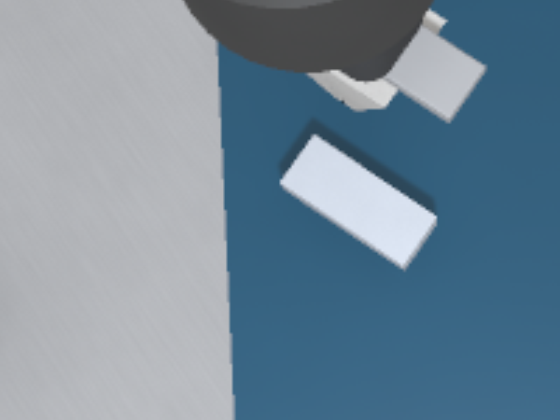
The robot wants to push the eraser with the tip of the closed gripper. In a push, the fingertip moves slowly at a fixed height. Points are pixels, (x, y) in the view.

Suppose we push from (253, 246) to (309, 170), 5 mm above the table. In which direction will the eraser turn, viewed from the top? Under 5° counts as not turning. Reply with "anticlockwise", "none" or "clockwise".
clockwise
